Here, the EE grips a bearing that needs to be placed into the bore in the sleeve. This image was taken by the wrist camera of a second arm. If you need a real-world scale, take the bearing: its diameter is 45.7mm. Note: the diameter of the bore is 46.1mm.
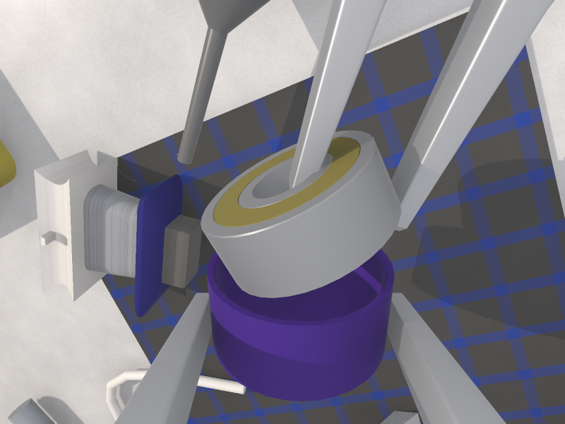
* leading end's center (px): [313, 234]
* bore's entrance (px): [300, 264]
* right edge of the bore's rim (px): [384, 267]
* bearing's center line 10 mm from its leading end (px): [296, 202]
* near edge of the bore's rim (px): [297, 318]
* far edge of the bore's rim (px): [301, 225]
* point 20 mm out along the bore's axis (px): [301, 197]
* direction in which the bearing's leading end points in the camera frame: [0.44, 0.81, 0.39]
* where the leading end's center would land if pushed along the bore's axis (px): [311, 273]
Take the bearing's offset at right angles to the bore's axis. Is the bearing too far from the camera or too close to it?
Too close to the camera, by 4 mm.
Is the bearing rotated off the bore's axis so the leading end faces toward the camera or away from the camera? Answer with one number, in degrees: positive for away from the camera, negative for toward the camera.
2
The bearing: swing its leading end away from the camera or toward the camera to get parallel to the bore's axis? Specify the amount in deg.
2° toward
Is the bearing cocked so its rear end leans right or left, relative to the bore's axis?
left
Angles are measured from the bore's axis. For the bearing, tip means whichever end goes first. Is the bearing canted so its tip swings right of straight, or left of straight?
Right
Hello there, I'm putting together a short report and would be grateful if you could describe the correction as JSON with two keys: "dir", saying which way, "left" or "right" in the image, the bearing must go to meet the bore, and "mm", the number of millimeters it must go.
{"dir": "left", "mm": 3}
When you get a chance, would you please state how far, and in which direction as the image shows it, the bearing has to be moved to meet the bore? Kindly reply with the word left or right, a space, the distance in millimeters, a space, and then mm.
left 3 mm
